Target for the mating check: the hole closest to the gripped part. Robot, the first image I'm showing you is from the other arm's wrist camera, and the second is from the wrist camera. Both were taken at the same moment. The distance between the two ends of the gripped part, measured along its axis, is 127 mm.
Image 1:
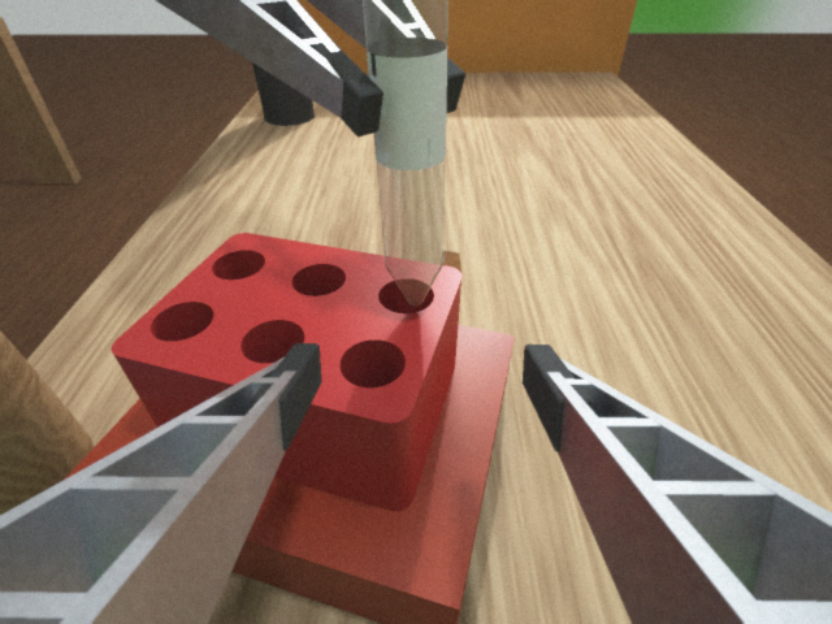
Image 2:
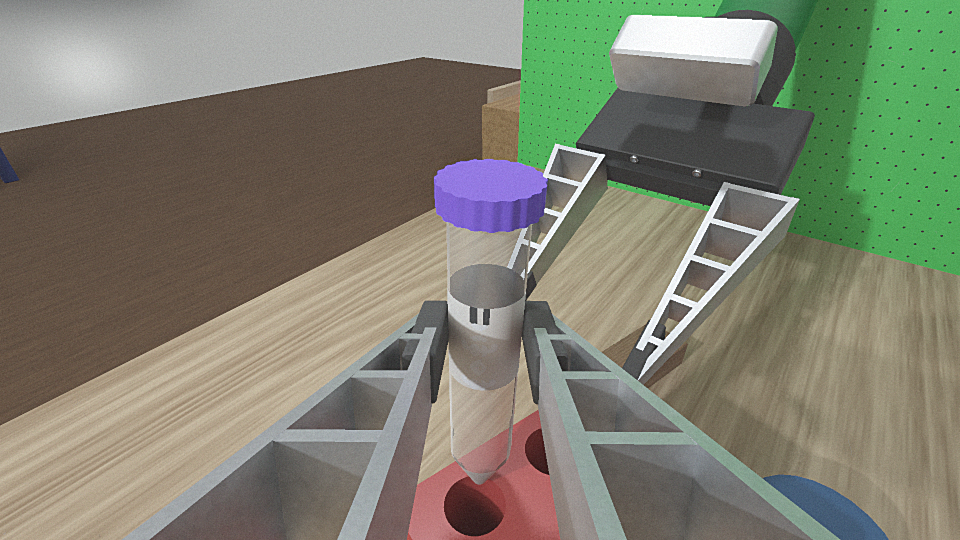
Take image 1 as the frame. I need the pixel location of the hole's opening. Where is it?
(406, 295)
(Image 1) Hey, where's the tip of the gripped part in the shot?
(415, 301)
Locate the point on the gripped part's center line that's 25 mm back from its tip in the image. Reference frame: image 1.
(413, 251)
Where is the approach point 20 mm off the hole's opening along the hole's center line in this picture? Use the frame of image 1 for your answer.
(405, 256)
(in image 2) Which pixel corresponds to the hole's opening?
(474, 504)
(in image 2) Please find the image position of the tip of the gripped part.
(479, 477)
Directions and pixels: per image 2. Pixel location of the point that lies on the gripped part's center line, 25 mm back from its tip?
(481, 438)
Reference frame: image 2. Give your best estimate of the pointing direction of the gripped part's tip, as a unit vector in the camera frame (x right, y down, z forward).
[-0.02, 0.84, 0.54]
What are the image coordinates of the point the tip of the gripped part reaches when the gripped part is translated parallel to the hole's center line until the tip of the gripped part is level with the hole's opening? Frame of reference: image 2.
(479, 482)
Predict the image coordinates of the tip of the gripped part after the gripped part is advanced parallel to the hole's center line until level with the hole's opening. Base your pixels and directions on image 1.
(415, 307)
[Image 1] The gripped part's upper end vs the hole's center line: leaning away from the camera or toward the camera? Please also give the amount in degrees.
1° toward
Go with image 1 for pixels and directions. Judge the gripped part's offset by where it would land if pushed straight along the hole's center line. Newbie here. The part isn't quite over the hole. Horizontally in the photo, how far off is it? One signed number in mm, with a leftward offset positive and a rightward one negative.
-4 mm
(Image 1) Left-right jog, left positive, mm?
4 mm
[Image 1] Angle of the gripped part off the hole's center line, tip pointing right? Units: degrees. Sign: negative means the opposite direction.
1
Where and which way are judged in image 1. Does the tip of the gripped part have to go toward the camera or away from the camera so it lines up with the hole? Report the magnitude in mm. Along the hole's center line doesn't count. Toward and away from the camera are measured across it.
8 mm away
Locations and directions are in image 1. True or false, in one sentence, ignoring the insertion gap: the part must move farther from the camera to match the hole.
True, it must move farther from the camera.
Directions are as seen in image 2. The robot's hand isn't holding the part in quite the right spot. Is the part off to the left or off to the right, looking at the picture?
It's off to the right.
